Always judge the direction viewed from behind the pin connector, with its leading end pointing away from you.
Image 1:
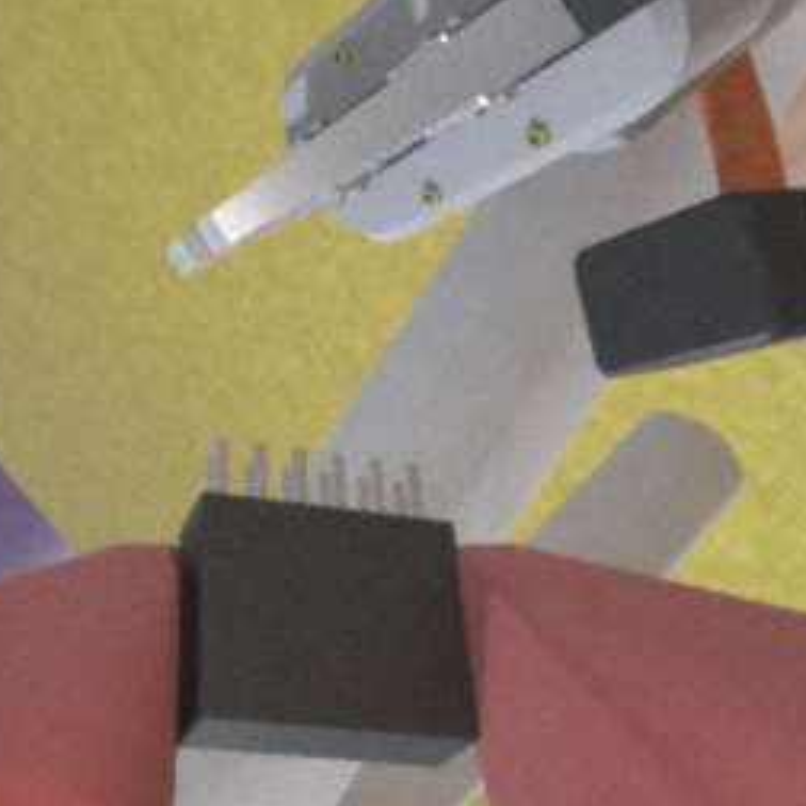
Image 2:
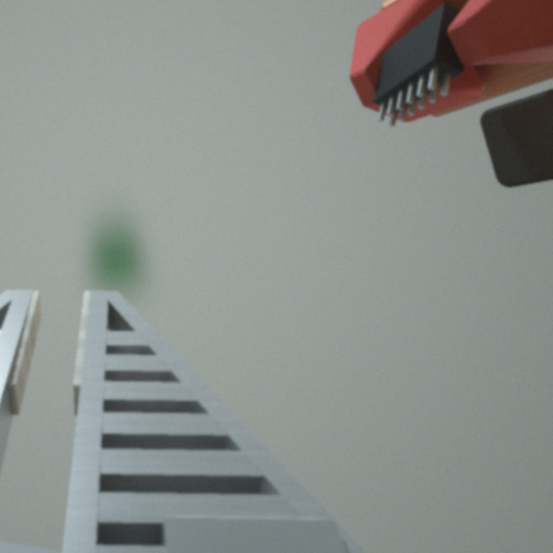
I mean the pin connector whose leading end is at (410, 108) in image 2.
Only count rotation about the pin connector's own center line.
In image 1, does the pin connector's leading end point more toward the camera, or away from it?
away

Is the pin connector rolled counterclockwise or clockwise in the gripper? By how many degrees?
clockwise, 14.1°
